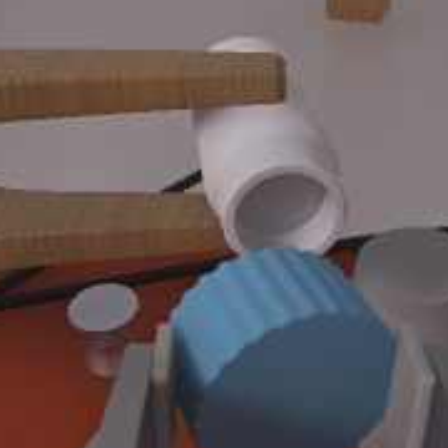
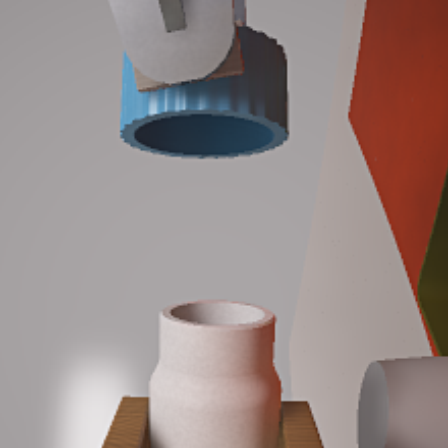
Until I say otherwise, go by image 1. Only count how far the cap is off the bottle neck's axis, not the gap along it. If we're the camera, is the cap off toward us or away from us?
toward us

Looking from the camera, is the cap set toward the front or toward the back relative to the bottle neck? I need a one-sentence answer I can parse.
It is set toward the front.

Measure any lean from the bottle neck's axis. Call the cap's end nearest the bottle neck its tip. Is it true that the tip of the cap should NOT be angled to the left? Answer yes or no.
yes

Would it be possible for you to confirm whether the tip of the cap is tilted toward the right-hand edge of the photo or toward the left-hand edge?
It is tilted toward the left-hand edge.

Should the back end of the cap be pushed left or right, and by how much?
Left, 13°

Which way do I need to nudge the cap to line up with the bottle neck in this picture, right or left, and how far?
Right, 9.2 mm

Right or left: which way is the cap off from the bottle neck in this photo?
It's off to the left.
